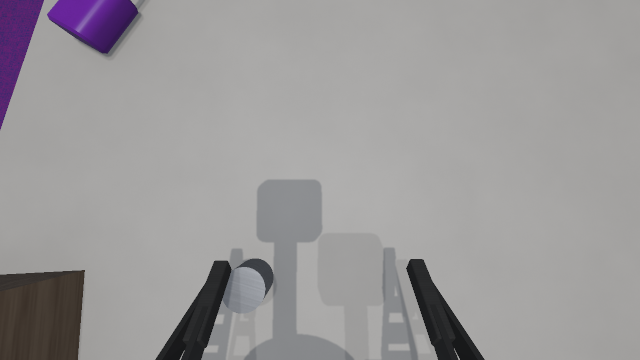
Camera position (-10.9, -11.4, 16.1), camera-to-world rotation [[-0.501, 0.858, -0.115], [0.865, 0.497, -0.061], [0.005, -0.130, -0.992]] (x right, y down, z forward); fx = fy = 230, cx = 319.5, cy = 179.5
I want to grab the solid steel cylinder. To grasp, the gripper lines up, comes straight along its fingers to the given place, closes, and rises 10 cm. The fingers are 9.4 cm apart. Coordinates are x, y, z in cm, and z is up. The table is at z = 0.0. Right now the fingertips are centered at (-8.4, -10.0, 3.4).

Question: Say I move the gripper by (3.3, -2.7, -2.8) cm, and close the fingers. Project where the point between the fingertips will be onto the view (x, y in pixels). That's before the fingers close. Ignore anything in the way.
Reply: (256, 278)

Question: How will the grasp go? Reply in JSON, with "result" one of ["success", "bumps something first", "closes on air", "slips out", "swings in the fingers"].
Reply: {"result": "success"}
